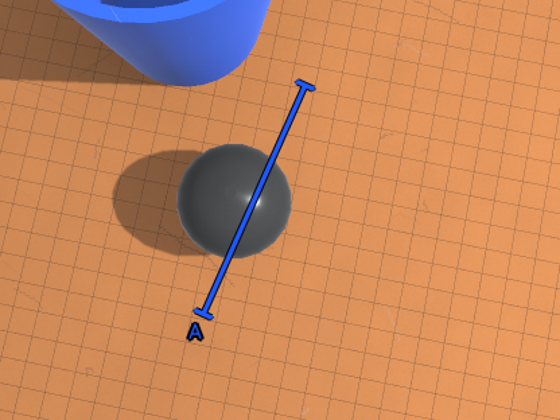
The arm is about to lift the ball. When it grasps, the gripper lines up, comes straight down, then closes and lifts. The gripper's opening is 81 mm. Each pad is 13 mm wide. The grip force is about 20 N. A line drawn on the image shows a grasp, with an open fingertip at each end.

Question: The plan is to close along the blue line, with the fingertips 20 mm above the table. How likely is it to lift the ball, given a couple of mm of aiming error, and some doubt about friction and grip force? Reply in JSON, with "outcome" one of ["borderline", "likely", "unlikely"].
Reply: {"outcome": "likely"}
